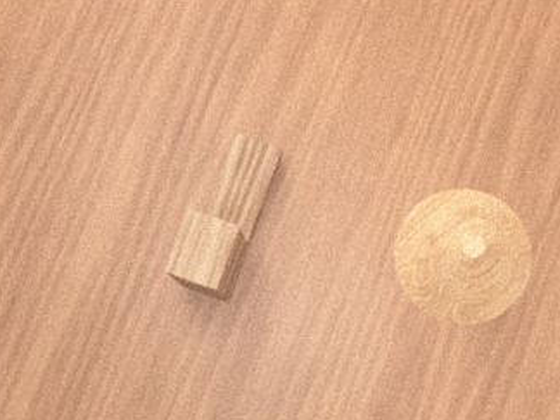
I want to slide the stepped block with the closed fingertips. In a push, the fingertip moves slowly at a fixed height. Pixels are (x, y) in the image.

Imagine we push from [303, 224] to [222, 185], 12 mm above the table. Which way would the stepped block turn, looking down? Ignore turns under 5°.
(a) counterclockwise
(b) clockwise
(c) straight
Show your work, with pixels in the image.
In the image, it goes mostly left.
The center of mass is at [220, 237]. Projected to the push's height, it's at [222, 241].
The push's line passes above the center of mass.
Pushing left, above the center of mass, turns it counterclockwise.
Answer: a
